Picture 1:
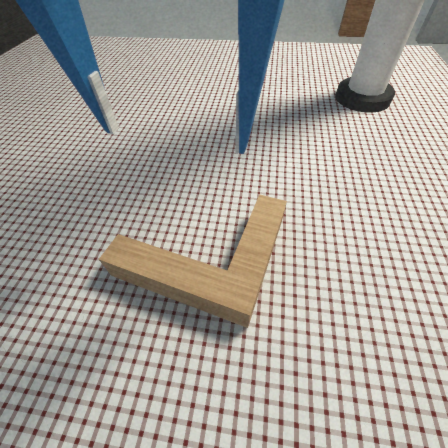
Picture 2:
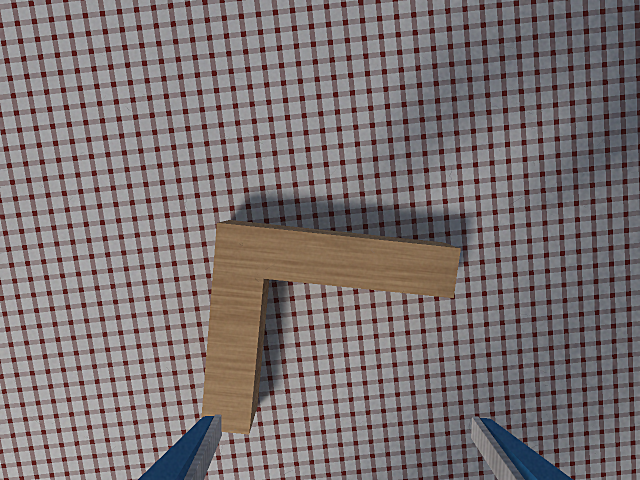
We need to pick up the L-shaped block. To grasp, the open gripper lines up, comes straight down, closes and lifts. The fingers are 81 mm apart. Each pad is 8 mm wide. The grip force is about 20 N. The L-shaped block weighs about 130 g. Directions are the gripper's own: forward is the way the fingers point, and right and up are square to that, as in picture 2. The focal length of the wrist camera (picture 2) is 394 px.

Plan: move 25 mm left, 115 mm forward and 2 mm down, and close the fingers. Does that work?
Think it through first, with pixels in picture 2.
Open fingertips: (227, 322) and (358, 323)
Their height above the table: 19 mm
Way in: a finger hits the L-shaped block at (221, 334).
Answer: No

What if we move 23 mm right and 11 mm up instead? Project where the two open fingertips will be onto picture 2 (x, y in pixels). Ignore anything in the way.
(292, 393) and (542, 395)

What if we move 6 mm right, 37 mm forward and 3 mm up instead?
(257, 368) and (451, 369)

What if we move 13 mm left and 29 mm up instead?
(179, 338) and (434, 341)

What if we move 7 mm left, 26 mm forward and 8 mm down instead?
(220, 406) and (426, 407)

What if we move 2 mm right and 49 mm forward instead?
(253, 363) and (434, 364)

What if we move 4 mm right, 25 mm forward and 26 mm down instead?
(249, 451) and (453, 453)

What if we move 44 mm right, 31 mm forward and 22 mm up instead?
(351, 328) and (555, 330)
